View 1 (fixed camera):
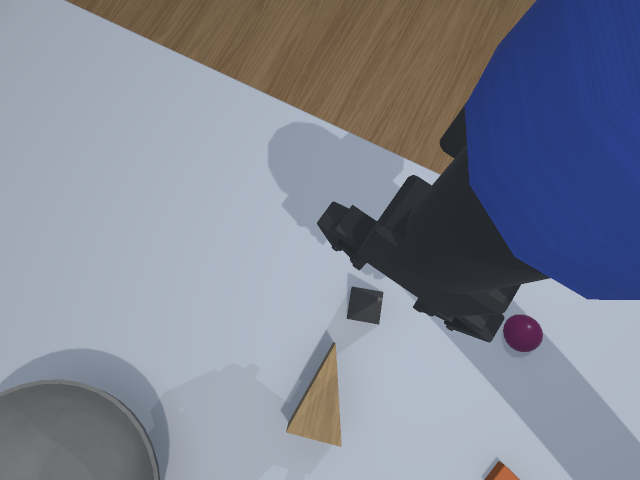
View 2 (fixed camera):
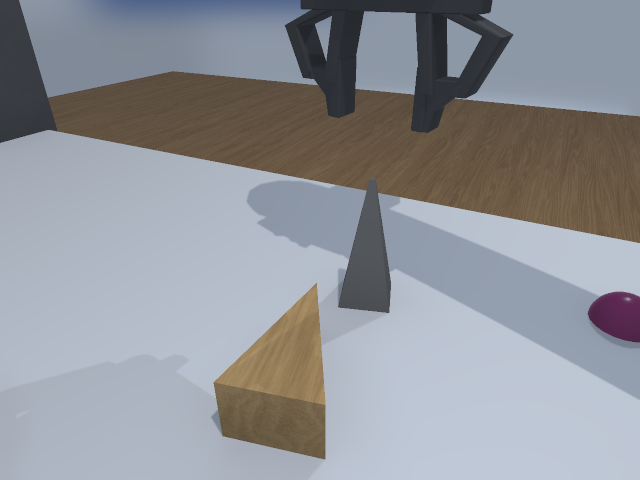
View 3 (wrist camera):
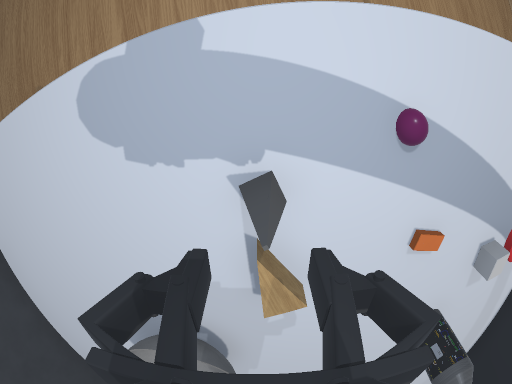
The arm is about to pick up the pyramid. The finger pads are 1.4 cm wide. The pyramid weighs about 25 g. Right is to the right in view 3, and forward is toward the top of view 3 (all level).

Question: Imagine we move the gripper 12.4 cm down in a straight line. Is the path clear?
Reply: No
